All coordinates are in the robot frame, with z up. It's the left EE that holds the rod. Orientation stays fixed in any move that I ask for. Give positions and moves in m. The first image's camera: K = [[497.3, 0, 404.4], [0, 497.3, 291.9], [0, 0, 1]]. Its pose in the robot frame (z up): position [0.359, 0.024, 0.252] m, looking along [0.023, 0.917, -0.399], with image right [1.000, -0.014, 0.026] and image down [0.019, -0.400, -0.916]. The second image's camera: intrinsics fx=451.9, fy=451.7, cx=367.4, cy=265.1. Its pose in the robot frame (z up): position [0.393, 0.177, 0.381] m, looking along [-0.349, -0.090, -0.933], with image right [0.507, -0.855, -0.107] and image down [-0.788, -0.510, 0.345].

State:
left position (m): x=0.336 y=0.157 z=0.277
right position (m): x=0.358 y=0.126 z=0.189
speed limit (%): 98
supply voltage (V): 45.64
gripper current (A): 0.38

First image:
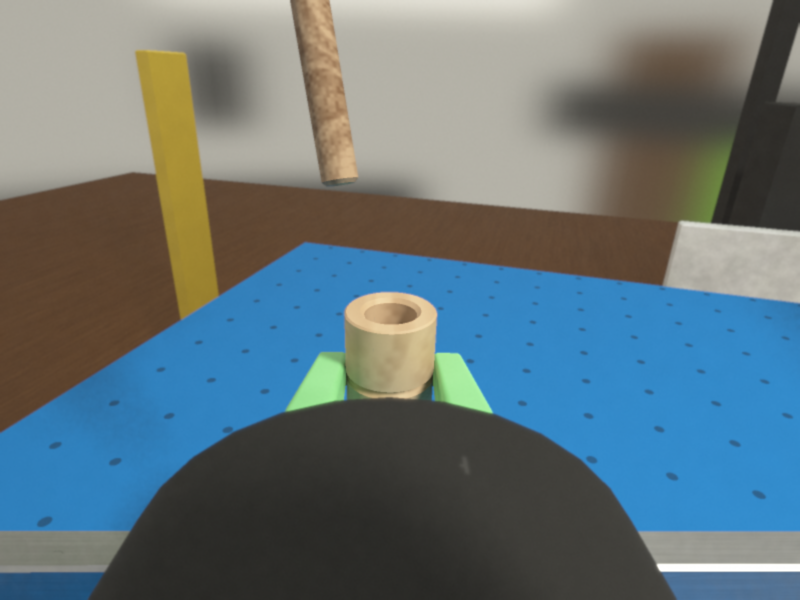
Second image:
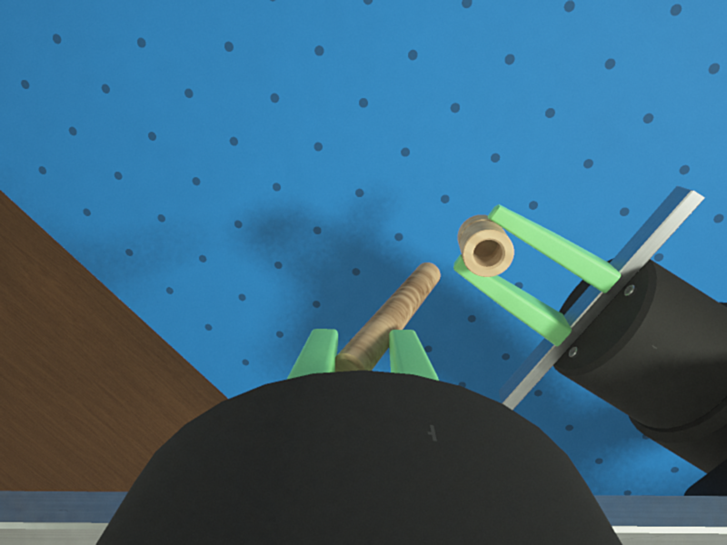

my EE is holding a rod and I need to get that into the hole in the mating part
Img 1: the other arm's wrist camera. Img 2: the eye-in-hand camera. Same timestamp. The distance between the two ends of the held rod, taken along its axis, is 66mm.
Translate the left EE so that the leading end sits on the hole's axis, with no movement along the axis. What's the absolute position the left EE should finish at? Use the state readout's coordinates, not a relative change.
x=0.348 y=0.136 z=0.277

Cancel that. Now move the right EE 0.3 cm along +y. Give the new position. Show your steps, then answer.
Now at x=0.358 y=0.126 z=0.189
Move by x=0.000 y=0.003 z=0.000
x: 0.358 + 0.000 = 0.358
y: 0.126 + 0.003 = 0.129
z: 0.189 + 0.000 = 0.189
Final answer: x=0.358 y=0.129 z=0.189
